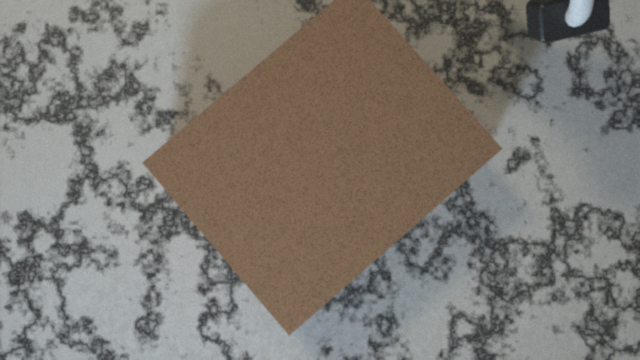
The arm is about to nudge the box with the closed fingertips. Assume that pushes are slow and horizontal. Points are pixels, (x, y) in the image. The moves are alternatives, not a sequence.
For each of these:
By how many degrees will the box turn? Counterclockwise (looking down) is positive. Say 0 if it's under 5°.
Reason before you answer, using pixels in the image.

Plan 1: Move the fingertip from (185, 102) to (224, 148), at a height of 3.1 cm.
Center of mass: (322, 160)
Looking along the push, its line passes 5.5 cm right of the center of mass.
Pushing on the right turns it counterclockwise.
Answer: 10

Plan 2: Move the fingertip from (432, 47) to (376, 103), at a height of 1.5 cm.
Center of mass: (322, 160)
Looking along the push, its line passes 0.2 cm right of the center of mass.
That leaves almost no lever to turn it.
Answer: 0

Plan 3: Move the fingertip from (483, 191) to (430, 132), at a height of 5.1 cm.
Center of mass: (322, 160)
Looking along the push, its line passes 7.8 cm right of the center of mass.
Pushing on the right turns it counterclockwise.
Answer: 17

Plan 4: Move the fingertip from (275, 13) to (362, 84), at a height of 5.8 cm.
Center of mass: (322, 160)
Looking along the push, its line passes 6.4 cm left of the center of mass.
Pushing on the left turns it clockwise.
Answer: -24

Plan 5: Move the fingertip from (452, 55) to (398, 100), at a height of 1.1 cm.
Center of mass: (322, 160)
The line of the push goes through the center of mass.
That leaves almost no lever to turn it.
Answer: 0

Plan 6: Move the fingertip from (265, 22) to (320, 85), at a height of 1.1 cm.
Center of mass: (322, 160)
Looking along the push, its line passes 4.3 cm left of the center of mass.
Pushing on the left turns it clockwise.
Answer: -15
